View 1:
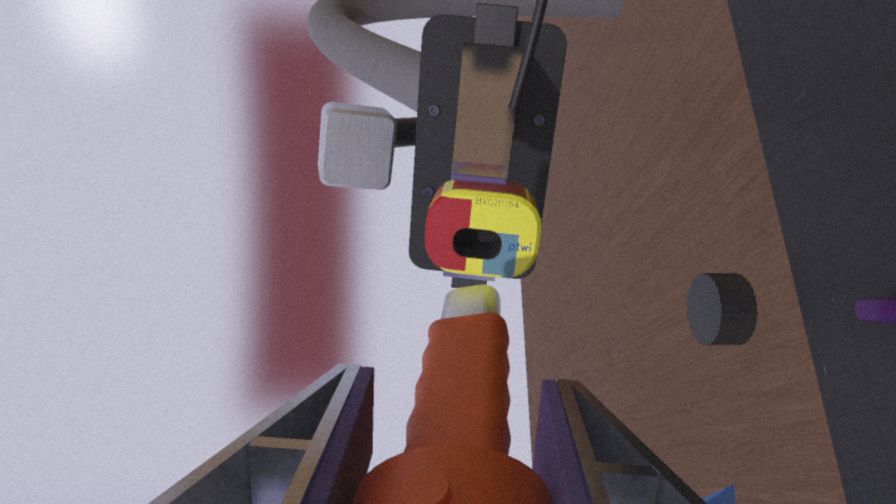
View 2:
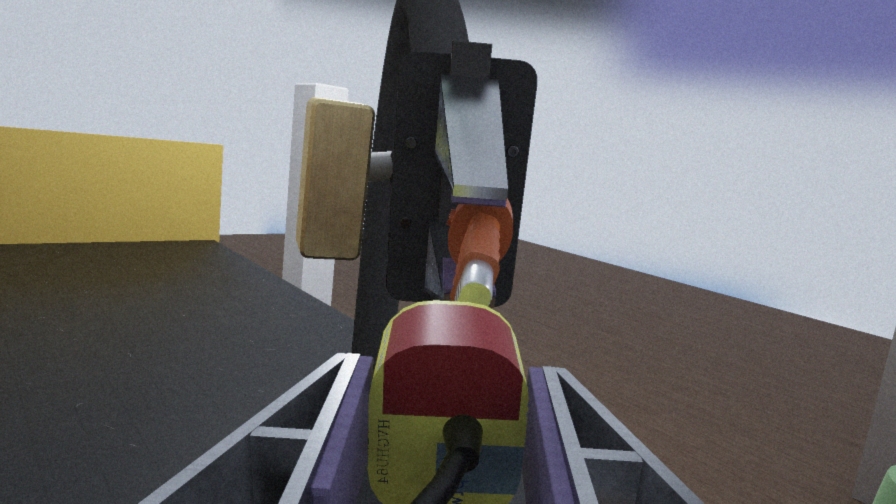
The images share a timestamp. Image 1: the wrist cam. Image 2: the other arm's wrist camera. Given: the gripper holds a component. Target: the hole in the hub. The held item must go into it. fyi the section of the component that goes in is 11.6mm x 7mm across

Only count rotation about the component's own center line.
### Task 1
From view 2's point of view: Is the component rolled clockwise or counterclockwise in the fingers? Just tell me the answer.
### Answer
clockwise

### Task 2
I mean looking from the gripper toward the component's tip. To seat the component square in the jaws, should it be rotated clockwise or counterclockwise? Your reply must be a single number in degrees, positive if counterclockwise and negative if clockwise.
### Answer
-14

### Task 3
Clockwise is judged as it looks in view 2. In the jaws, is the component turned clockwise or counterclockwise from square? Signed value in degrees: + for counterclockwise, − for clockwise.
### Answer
-14

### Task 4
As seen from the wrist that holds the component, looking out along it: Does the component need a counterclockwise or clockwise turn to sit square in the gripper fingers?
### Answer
clockwise
